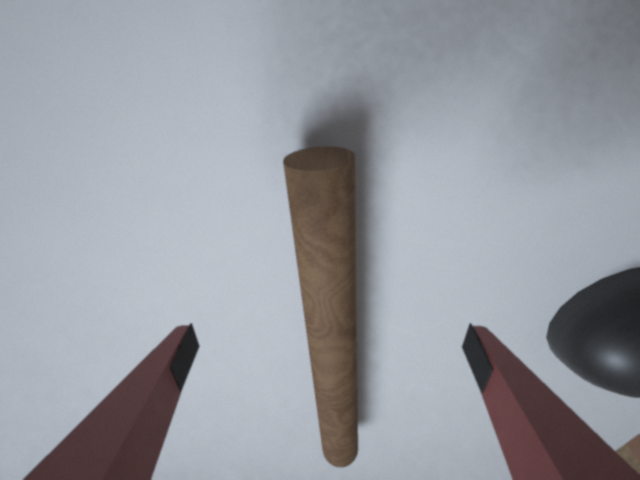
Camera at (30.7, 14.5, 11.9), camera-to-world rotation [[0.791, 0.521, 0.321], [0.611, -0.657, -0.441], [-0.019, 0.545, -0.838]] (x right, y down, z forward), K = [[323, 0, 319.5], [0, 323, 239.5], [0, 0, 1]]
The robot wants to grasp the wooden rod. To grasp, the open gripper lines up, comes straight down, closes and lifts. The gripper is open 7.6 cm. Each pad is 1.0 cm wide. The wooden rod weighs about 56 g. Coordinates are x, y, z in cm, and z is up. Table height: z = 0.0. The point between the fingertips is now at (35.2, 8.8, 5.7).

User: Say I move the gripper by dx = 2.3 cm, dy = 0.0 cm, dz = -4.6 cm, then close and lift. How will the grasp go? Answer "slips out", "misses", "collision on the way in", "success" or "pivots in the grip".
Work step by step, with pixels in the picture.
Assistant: Open fingertips: (281, 273) and (460, 272)
Their height above the table: 1.1 cm
Way in: clear.
The fingers overlap it by 1.4 cm from their tips.
Width at the pads: 2.3 cm
Once gripped, the pads press on it head-on.
Weight: about 56 g
Center of mass: (333, 350), 4.8 cm horizontally from the middle of where it's gripped
The pads can hold that.
Answer: success

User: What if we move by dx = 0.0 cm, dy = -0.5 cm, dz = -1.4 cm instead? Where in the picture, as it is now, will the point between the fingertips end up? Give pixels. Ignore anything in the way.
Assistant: (318, 310)

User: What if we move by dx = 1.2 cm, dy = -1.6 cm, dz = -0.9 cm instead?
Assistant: (329, 353)

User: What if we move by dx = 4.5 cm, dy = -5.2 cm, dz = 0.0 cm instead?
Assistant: (336, 451)

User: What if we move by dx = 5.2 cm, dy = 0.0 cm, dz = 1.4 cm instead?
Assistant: (464, 444)
